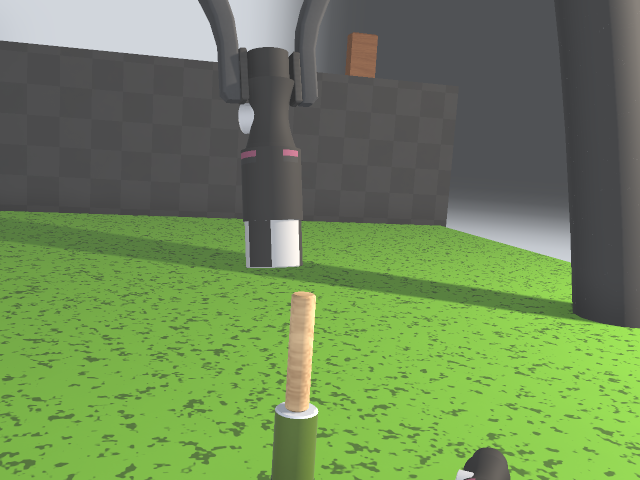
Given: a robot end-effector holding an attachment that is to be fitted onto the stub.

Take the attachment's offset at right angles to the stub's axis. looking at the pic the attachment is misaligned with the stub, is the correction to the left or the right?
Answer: to the right
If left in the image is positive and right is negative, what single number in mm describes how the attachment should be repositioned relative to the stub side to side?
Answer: -10.1 mm
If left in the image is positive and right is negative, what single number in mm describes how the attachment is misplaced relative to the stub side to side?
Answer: +10.1 mm
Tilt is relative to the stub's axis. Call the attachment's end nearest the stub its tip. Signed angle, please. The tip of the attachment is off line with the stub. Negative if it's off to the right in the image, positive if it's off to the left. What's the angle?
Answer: -5.2°
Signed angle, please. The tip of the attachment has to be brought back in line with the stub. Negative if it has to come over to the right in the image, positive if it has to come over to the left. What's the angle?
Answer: 5.2°
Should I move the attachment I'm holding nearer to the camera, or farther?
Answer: I should move it farther.
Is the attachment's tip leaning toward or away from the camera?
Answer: It's leaning toward the camera.
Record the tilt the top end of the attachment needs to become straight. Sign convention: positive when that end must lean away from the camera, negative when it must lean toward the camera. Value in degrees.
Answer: -8.2°
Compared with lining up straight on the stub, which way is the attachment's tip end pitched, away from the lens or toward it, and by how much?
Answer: Toward the lens, 8.2°
